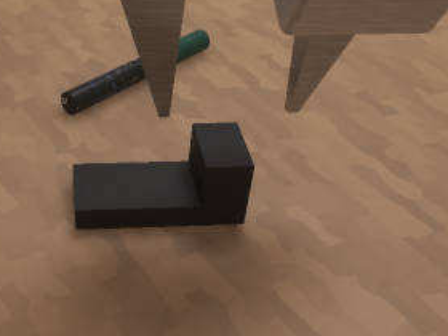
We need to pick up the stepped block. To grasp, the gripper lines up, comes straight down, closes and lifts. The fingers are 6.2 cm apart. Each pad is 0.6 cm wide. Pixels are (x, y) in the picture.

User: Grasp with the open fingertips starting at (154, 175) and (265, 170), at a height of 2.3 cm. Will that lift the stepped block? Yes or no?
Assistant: Yes
